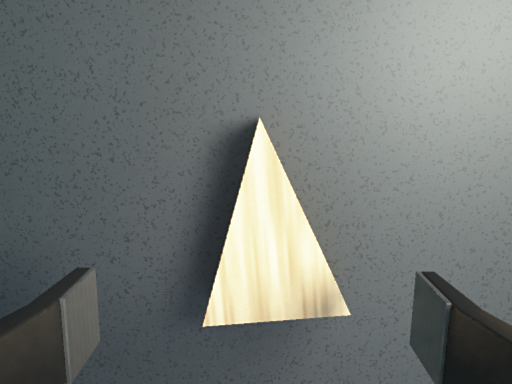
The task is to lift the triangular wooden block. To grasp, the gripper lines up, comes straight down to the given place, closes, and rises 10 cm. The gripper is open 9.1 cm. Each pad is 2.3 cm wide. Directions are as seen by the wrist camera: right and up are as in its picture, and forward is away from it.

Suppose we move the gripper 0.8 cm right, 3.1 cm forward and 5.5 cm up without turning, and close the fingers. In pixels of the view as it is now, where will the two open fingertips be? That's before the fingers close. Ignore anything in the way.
[151, 131] and [403, 134]

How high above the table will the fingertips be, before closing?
0.8 cm

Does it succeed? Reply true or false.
true

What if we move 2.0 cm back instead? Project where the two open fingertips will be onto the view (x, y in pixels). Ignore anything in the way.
[69, 325] and [441, 329]

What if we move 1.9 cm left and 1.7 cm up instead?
[33, 245] and [347, 249]

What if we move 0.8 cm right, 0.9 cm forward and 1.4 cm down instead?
[134, 343] and [427, 347]

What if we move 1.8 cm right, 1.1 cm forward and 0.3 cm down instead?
[168, 305] and [456, 308]
